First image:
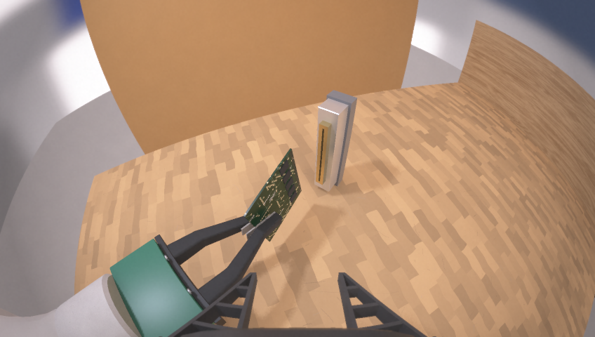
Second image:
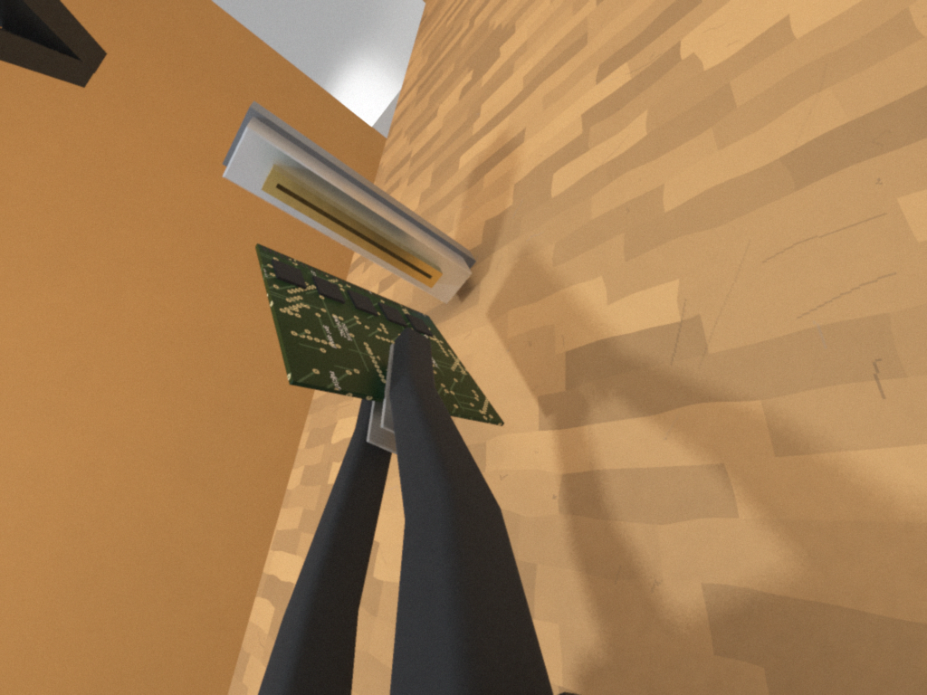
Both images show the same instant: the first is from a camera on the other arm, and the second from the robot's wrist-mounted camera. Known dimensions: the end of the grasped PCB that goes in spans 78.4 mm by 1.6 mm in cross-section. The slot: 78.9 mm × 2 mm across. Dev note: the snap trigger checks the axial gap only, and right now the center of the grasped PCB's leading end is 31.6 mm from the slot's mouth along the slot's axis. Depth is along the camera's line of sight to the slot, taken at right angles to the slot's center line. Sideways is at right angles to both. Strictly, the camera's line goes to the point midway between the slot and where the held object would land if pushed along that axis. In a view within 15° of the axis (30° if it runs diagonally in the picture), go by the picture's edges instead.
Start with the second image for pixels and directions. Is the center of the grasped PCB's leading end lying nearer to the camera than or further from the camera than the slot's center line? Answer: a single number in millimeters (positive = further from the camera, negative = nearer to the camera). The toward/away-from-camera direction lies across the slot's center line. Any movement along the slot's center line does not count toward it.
6.8
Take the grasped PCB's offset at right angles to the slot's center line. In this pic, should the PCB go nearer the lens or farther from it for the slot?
Nearer
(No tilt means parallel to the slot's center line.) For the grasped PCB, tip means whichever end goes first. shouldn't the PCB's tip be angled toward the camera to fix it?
no
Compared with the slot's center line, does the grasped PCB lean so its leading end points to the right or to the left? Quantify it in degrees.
Left, 11.4°
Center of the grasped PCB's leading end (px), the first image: (296, 172)
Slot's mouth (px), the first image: (321, 158)
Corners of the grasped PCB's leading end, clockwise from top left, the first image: (290, 149), (292, 149), (301, 189), (300, 189)
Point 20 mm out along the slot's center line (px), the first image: (310, 169)
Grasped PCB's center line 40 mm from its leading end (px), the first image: (275, 205)
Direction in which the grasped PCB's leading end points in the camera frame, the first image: [0.49, -0.76, 0.42]
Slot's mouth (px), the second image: (363, 237)
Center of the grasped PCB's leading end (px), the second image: (356, 286)
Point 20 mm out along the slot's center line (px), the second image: (367, 256)
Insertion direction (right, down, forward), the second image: [-0.27, -0.61, 0.74]
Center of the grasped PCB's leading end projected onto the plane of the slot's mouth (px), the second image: (351, 252)
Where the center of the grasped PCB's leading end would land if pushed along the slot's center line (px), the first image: (313, 154)
